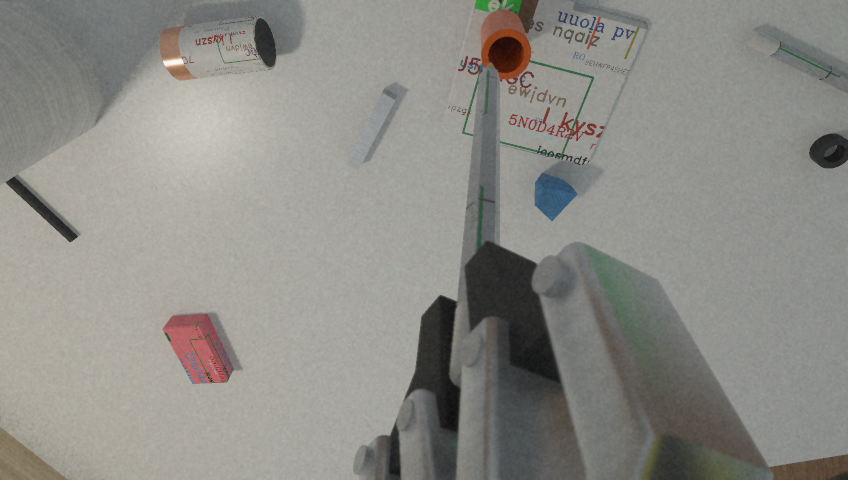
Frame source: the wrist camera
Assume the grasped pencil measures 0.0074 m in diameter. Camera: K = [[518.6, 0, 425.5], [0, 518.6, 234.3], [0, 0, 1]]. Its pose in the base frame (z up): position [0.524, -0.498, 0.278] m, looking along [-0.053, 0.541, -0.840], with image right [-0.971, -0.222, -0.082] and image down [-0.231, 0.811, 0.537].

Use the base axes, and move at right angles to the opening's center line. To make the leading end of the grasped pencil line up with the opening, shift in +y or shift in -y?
+y

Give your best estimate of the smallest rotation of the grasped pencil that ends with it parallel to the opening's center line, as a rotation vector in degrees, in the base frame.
[3, -1, 0]

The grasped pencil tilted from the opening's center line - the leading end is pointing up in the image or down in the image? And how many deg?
up, 3 deg

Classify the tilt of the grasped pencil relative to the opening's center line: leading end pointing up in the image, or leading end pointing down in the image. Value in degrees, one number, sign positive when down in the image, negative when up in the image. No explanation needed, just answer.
-3

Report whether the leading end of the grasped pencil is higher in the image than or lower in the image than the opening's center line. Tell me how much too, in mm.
higher, 4.4 mm

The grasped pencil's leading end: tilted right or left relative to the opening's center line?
right

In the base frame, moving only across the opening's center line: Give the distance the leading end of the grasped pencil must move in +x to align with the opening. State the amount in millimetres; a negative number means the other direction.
-8.4

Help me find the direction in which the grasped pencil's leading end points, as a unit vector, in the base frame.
[-0.02, -0.06, -1.00]

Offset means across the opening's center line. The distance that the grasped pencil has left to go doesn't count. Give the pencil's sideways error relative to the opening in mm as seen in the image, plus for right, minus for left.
-7.6 mm

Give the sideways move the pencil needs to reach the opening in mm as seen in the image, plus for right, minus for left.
+7.6 mm

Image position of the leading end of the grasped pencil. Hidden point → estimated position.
[490, 62]

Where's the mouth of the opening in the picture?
[506, 55]

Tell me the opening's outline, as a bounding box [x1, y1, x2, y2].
[488, 36, 524, 73]

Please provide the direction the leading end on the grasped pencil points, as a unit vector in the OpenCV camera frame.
[0.11, -0.58, 0.81]

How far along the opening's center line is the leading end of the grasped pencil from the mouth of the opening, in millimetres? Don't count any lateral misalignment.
Unclear from nearly end-on: about 16 to 40 mm. A side view would help.

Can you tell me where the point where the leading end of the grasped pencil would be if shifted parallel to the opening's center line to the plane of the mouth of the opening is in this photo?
[488, 43]

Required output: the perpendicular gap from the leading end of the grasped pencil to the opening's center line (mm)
8.8 mm
